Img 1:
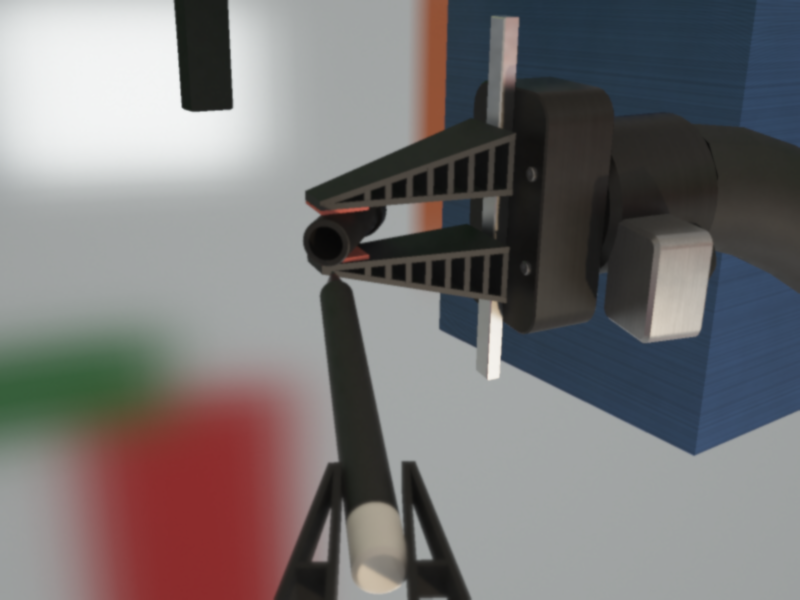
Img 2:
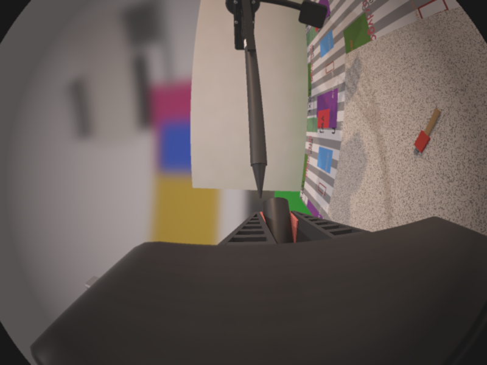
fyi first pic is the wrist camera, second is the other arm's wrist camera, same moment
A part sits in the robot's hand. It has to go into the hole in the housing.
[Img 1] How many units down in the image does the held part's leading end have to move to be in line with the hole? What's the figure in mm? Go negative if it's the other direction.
-9.0

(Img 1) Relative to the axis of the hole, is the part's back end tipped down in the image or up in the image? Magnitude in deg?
down, 1.1 deg

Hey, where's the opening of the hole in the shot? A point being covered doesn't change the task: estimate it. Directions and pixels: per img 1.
(325, 243)

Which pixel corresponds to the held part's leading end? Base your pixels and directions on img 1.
(332, 272)

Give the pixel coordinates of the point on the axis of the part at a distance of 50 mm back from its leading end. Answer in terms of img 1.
(343, 338)

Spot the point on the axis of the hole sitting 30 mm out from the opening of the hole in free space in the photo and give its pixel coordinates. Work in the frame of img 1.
(293, 274)

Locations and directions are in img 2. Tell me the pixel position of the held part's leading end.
(260, 198)

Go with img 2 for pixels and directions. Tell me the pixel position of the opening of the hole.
(275, 202)

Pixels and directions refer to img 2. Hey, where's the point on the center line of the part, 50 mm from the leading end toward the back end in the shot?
(256, 121)

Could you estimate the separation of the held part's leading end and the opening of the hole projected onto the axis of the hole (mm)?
1.8 mm

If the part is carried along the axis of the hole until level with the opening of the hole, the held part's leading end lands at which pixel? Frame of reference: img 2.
(260, 201)

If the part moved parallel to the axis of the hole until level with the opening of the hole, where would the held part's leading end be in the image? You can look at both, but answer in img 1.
(334, 270)
